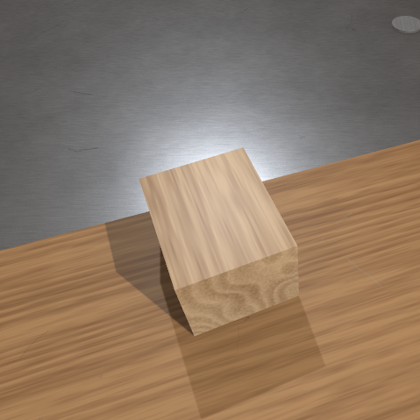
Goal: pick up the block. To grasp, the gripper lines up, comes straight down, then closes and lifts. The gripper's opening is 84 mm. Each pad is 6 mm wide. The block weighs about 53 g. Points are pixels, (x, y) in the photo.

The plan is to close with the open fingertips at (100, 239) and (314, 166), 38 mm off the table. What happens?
The fingers miss it, and close on air.
